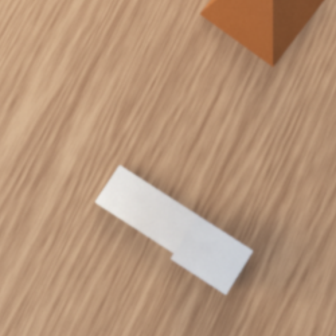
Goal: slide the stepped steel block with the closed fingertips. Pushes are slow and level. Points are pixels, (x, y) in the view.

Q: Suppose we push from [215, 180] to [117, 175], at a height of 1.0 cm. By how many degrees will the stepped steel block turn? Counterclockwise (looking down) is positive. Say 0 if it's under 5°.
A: 15
